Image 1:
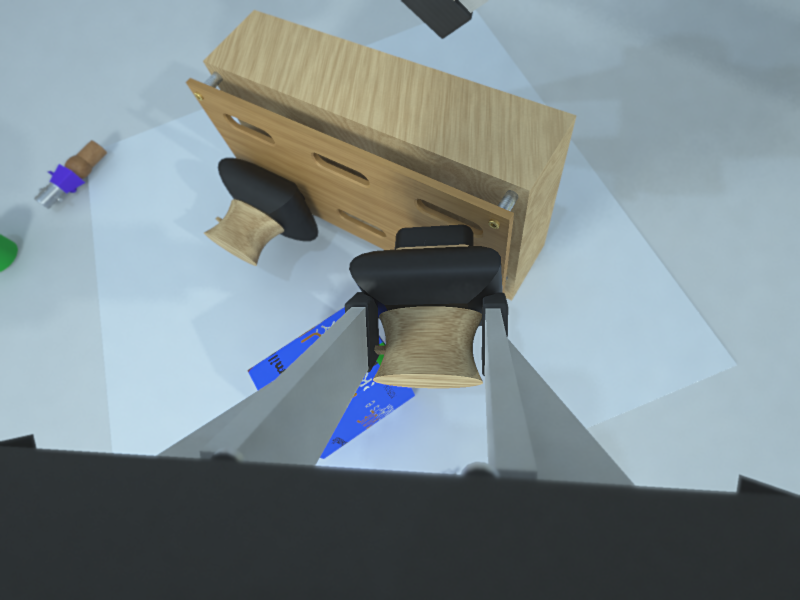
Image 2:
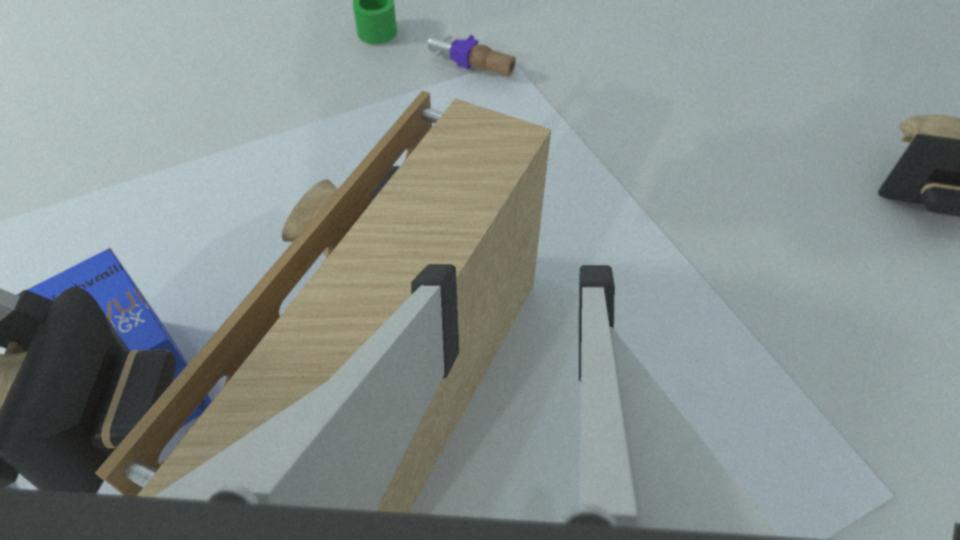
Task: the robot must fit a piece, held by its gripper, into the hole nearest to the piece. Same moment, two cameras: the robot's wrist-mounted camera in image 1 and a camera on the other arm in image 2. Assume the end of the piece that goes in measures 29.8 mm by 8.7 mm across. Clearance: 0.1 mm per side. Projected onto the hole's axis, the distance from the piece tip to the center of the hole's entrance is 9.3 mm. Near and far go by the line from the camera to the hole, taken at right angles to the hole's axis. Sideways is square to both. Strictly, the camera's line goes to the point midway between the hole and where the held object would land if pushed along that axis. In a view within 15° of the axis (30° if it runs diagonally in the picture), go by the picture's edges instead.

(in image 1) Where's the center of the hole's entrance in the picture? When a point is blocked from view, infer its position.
[448, 218]

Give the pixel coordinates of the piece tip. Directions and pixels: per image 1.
[434, 232]

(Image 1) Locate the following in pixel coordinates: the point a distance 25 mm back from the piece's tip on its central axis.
[431, 290]

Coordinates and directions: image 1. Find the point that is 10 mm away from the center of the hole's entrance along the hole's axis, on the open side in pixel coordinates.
[435, 237]

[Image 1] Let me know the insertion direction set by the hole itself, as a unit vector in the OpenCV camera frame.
[0.53, -0.80, 0.29]

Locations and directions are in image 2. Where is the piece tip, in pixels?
[160, 396]

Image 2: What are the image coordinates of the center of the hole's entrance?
[188, 415]

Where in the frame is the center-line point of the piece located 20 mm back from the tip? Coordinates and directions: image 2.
[89, 398]

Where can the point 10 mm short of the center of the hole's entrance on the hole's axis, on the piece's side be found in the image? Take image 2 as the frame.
[161, 400]

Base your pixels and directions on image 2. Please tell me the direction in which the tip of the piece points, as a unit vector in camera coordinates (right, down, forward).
[1.00, -0.02, 0.03]

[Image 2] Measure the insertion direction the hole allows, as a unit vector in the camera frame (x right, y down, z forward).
[0.90, 0.36, -0.26]

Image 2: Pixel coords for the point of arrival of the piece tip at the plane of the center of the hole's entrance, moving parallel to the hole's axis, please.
[186, 409]

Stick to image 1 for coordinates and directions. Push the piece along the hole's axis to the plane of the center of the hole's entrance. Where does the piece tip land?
[446, 213]

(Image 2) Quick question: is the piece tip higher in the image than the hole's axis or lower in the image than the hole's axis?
higher

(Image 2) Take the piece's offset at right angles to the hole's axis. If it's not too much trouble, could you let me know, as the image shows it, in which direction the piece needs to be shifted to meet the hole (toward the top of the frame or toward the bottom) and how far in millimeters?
Toward the bottom of the frame, 1.1 mm

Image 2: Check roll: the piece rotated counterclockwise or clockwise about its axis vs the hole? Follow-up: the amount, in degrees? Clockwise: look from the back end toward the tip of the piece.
4° counterclockwise

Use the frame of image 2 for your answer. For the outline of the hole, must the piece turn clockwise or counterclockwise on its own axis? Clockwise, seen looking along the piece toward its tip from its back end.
clockwise

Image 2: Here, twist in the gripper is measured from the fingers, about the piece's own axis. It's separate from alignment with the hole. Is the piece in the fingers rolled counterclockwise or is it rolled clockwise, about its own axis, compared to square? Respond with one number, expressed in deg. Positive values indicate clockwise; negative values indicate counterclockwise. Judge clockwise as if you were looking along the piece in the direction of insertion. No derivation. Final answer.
-4

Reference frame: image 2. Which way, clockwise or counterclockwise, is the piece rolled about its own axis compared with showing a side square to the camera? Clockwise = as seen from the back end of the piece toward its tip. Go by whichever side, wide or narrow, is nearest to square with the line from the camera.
counterclockwise

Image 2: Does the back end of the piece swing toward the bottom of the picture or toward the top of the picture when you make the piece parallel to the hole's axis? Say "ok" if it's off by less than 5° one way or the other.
up

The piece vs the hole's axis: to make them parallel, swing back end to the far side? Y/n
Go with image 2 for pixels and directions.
yes

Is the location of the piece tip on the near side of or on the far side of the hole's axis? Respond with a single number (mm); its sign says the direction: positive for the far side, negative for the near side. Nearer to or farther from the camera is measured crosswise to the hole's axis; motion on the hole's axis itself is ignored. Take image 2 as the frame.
-2.6

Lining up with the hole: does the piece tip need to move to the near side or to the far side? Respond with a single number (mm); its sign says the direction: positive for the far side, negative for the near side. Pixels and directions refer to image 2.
2.6

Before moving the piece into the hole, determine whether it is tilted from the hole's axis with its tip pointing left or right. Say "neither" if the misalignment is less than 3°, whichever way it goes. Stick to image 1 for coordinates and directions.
left

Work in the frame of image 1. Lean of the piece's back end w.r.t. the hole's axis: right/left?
right
